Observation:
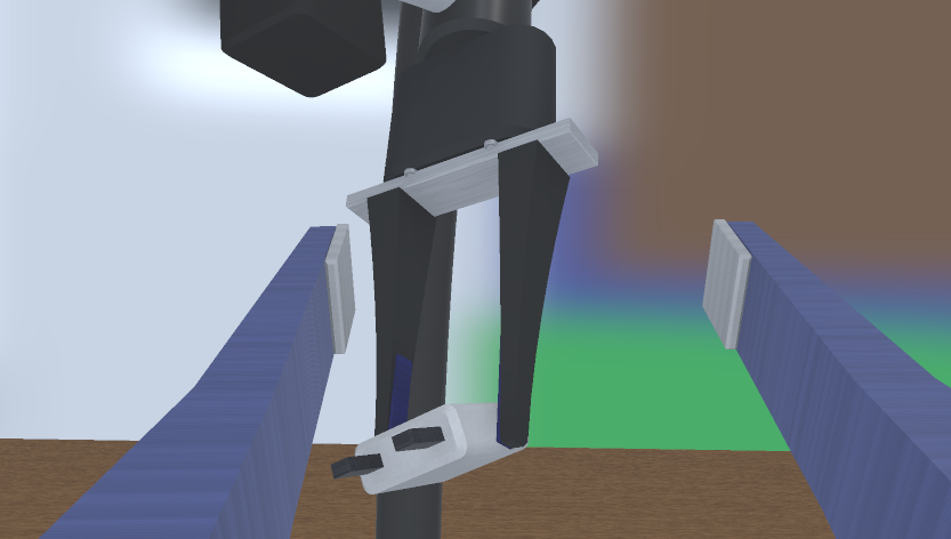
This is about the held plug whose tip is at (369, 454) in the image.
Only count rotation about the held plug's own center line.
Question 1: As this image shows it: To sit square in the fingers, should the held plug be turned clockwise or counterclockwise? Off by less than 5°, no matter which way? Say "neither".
clockwise
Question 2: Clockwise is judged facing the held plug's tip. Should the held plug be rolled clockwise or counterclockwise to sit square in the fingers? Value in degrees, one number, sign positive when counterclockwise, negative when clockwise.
-13
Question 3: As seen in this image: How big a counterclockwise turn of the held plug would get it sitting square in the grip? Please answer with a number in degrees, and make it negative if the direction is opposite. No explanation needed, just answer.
-13
